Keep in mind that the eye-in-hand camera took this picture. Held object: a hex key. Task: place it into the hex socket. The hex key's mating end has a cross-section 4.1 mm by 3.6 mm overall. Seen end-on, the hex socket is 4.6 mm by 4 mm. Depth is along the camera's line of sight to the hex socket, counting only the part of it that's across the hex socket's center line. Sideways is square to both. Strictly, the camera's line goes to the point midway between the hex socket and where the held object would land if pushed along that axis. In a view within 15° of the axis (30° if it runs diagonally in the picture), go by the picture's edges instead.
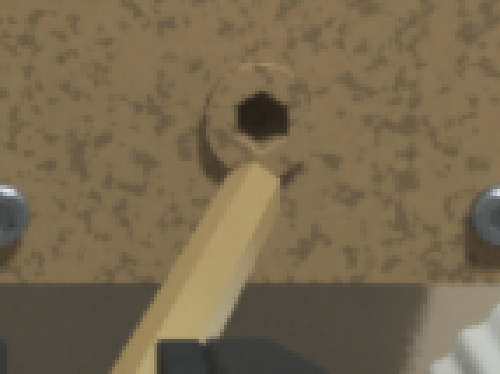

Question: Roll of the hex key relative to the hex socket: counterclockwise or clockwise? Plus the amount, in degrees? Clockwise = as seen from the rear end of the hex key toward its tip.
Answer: 0°

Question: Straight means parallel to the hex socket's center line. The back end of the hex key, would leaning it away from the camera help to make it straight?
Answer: Yes
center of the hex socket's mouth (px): (261, 122)
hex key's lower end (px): (254, 190)
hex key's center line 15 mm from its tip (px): (210, 273)
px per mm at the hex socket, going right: 12.9
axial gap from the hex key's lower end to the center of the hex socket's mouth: 14.3 mm
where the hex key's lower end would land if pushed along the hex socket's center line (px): (227, 123)
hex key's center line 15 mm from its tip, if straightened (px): (291, 281)
